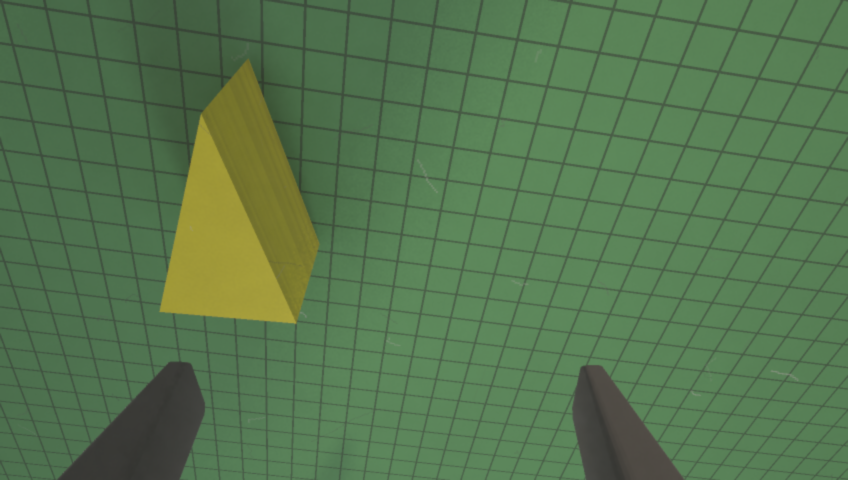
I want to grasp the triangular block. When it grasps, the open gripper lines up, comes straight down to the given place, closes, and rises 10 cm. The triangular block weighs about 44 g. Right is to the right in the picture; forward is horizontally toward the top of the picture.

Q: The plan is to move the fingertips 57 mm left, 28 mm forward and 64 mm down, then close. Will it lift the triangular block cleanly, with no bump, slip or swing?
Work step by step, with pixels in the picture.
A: Open fingertips: [41, 120] and [323, 119]
Their height above the table: 23 mm
Way in: clear.
The fingers overlap it by 17 mm from their tips.
Width at the pads: 9 mm
Once gripped, the pads press on it about 15° from head-on.
Weight: about 44 g
Center of mass: [241, 219], 33 mm horizontally from the middle of where it's gripped
The pads can hold that.
Answer: Yes.
